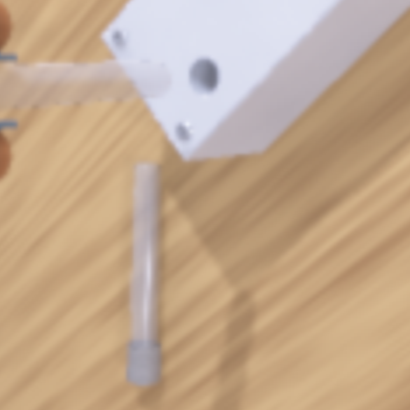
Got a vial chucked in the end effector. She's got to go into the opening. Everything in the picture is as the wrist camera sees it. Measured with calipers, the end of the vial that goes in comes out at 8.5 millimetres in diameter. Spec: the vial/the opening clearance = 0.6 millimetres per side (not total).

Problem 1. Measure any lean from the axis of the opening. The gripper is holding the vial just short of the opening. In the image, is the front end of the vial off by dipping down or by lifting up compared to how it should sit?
up
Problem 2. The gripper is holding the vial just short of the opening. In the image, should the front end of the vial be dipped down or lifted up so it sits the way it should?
down
